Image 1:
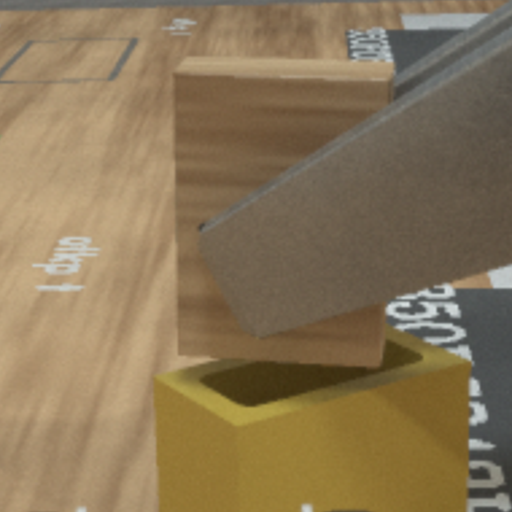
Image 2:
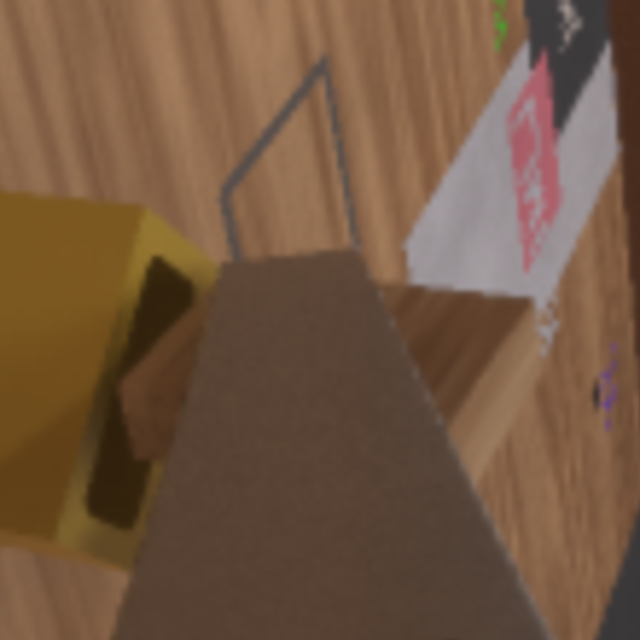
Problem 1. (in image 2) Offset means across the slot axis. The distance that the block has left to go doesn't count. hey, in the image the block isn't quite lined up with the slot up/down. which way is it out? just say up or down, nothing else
up

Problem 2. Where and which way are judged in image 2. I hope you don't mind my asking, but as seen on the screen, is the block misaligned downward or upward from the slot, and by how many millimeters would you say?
Upward, 5 mm

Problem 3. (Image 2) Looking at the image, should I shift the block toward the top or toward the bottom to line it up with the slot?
Shift it toward the bottom of the image.

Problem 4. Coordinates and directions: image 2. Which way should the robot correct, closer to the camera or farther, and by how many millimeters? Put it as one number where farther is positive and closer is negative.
-1 mm

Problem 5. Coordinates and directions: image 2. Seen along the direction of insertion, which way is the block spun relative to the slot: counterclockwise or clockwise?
It's spun clockwise.

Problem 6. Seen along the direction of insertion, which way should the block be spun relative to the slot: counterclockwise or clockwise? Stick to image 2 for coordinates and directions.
It should be spun counterclockwise.

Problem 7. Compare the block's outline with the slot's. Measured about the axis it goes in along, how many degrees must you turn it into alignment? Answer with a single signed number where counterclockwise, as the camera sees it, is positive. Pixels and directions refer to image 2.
+41.7 degrees

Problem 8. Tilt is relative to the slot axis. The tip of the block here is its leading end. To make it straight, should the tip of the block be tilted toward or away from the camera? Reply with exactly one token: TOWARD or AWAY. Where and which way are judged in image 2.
TOWARD

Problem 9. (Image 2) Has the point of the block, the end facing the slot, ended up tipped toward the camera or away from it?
Away from it
